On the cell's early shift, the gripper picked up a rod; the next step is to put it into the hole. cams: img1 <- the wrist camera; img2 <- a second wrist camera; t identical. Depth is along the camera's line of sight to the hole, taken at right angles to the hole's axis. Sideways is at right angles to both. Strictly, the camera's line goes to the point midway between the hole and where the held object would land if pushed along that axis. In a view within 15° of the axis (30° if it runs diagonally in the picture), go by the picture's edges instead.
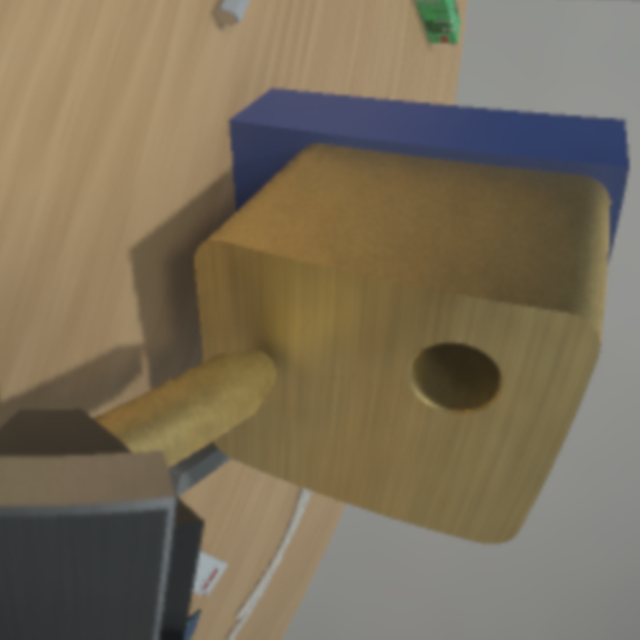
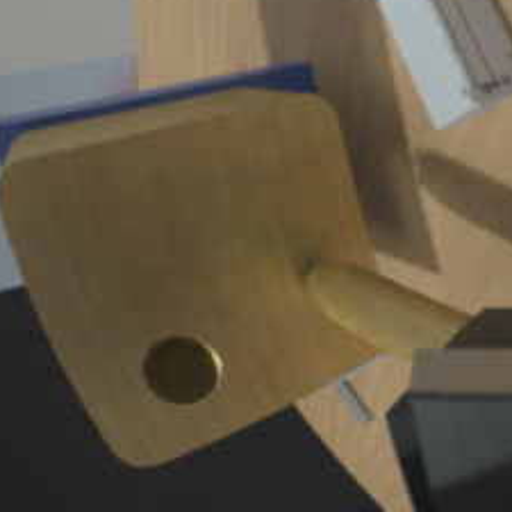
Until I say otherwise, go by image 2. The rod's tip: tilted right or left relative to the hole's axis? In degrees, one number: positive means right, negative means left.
-4
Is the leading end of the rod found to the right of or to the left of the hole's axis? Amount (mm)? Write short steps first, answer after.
Tip at (322, 277), hole at (182, 372)
Gap along the axis ≈ 2.5 mm
Pushed straight in, it lands at (317, 275)
Its miss has a component of 165.3 px right
Scale that way ≈ 3.97 px/mm
Offset = 165.3 / 3.97 = 41.6 mm
Answer: 41.6 mm right
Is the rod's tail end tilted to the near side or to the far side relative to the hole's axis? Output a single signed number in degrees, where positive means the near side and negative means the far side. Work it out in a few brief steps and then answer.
If it were straight, the rod would be seen about 33° from end-on
It's seen about 48° from end-on
Its tail end leans 48 - 33 = 15° to the far side, so its tip points to the near side
Answer: -15
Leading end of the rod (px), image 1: (260, 368)
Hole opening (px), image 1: (454, 379)
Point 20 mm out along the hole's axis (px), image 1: (419, 459)
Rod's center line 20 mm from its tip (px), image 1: (195, 408)
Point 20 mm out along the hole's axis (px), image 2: (211, 416)
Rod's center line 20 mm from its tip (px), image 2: (382, 311)
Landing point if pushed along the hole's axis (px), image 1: (266, 361)
